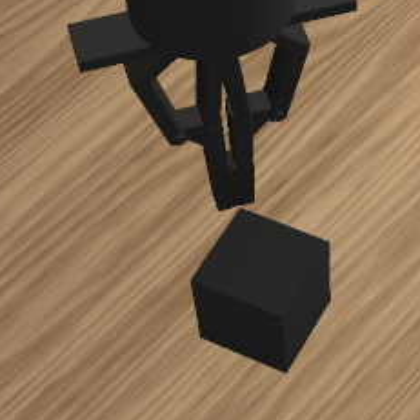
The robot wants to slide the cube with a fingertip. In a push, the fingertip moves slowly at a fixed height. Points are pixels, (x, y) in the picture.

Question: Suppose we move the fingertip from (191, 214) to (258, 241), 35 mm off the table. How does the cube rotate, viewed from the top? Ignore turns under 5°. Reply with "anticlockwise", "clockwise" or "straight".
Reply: clockwise
